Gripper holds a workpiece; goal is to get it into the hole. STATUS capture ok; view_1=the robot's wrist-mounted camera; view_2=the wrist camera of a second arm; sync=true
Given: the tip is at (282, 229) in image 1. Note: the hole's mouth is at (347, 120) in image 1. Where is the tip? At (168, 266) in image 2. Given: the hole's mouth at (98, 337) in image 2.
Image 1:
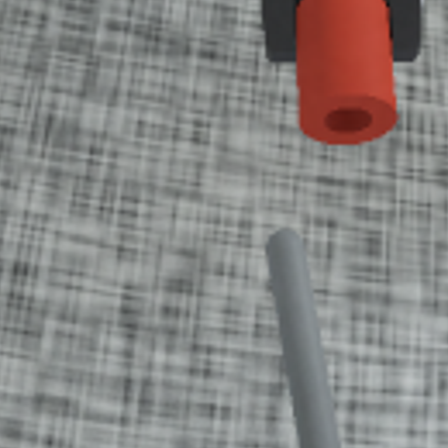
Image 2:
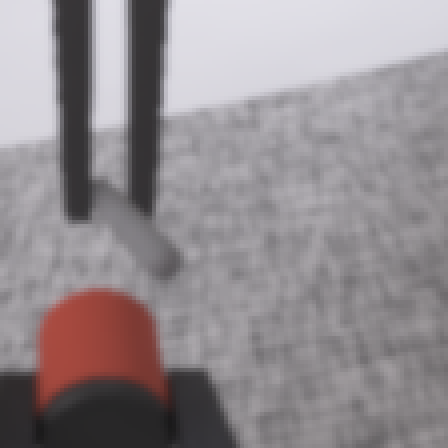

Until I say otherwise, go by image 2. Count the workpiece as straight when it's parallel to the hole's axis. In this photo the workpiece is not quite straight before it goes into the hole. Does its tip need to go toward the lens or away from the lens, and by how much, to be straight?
Away from the lens, 12.3°
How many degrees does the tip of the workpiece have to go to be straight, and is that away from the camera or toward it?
12.3°, away from the camera
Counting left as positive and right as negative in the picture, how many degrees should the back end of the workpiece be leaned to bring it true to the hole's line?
-9.9°
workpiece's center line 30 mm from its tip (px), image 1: (316, 429)
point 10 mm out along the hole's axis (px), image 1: (351, 176)
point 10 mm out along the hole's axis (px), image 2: (96, 300)
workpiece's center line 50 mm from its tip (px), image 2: (104, 198)
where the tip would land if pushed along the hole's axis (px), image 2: (180, 333)
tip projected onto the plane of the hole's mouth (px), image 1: (280, 120)
